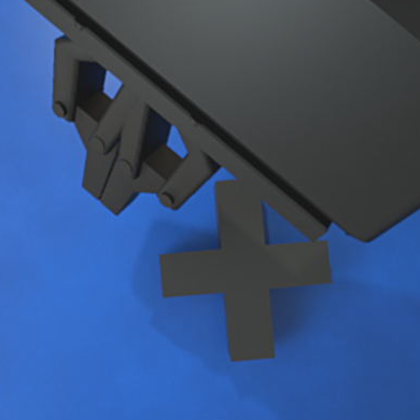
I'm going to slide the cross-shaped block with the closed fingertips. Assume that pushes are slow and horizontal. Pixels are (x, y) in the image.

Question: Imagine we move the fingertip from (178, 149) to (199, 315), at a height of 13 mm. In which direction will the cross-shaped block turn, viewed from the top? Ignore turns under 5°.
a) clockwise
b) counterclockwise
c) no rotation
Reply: b
